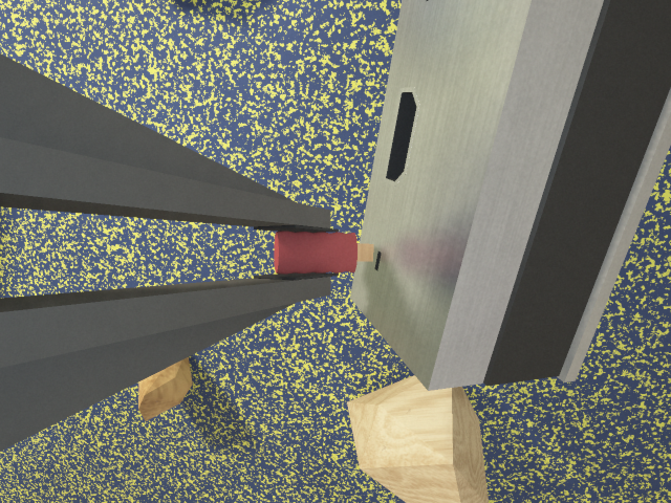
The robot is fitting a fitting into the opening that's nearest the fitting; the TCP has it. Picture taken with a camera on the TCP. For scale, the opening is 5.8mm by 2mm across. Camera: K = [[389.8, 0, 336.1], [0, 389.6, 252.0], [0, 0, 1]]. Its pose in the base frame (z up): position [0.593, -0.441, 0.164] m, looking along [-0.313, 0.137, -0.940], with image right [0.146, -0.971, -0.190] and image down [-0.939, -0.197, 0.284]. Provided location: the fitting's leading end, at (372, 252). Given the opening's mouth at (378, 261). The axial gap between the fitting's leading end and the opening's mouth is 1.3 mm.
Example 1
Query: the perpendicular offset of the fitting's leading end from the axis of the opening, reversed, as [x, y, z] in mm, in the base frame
[-1.9, -1.0, 1.6]

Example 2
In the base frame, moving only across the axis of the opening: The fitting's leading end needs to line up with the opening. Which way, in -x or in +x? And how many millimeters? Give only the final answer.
-x, 1.9 mm

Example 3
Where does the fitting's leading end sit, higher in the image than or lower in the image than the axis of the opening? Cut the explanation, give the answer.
Higher

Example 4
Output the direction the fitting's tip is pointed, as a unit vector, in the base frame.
[-0.02, -0.79, -0.62]

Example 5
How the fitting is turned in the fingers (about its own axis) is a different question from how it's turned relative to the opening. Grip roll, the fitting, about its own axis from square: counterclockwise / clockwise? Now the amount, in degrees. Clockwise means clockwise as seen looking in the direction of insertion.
Unclear from this view: somewhere between 16° clockwise and 13° counterclockwise. A closer look or another angle would help.

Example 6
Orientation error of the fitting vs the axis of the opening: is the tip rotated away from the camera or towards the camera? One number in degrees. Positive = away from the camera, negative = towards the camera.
+7

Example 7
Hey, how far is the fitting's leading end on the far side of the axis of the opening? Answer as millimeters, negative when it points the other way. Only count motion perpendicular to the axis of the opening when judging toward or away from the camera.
+1.2

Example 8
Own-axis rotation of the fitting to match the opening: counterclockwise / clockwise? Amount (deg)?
Unclear from this view: somewhere between 24° clockwise and 4° counterclockwise. A closer look or another angle would help.

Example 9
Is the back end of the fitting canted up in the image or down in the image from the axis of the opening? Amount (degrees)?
Down, 1°

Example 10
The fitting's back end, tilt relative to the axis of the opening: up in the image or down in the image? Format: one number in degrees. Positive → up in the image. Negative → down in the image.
-1

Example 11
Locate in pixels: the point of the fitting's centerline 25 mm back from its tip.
(292, 252)

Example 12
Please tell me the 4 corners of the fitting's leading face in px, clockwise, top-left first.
(371, 243), (373, 243), (373, 261), (371, 261)

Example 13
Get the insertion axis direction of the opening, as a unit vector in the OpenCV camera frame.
[0.93, 0.02, 0.37]

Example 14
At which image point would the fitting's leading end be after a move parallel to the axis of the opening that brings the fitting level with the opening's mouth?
(376, 252)
